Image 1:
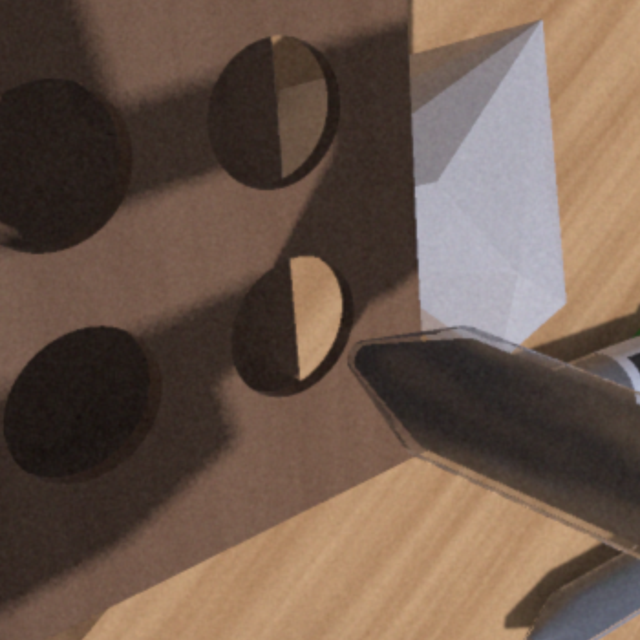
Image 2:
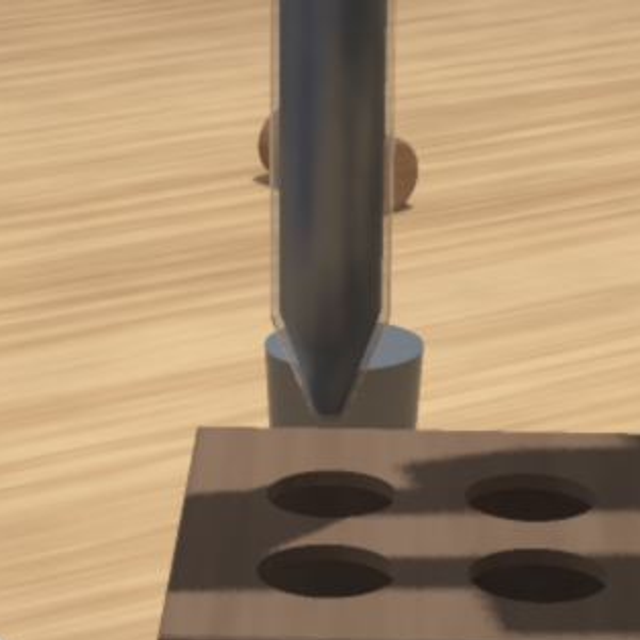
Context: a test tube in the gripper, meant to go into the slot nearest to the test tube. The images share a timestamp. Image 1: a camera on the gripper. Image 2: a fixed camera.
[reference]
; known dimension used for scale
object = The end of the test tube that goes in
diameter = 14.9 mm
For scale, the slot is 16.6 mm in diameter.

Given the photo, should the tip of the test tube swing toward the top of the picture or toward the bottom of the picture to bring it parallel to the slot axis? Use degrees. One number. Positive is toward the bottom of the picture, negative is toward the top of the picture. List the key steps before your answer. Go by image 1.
Tip at (360, 356)
30 mm back along its center line: (566, 442)
If it were straight, that would be at (565, 444)
The difference has a component of 1.5 px toward the top of the picture
At about 10.02 px/mm, that's 1.5 / 10.02 = 0.1 mm
Its tail end leans asin(0.1 / 30) = 0° that way
=> 0
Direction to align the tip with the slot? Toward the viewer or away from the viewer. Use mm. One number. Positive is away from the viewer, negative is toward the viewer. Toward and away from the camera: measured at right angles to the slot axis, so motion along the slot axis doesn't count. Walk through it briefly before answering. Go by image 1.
Image 1: tip at (360, 356), slot at (294, 327)
Image 2: tip at (329, 417), slot at (331, 493)
Let g be the gap along the axis, d the offset away from image 1's camera, and s the offset downward in image 1
s ≈ 0.0 mm
In image 1 it looks 7.5 mm out along the axis: 0.69 g + 0.73 d = 7.5
In image 2 it looks -0.5 mm across the axis (right is positive): -0.78 d + 0.62 s = -0.5
Solving: g = 10.2 mm, d = 0.6 mm
=> -0.6
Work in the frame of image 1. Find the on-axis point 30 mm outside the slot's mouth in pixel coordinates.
(488, 410)
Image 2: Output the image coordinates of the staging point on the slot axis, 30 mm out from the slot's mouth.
(334, 266)
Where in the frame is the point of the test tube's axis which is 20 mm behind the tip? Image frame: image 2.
(330, 264)
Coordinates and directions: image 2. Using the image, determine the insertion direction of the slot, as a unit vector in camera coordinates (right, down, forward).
[0.02, 0.92, 0.39]
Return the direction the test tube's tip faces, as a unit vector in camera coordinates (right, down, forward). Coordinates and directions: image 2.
[0.02, 0.92, 0.39]
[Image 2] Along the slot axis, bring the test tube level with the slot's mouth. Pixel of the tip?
(328, 492)
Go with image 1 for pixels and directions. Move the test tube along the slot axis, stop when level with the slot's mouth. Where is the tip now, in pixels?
(298, 329)
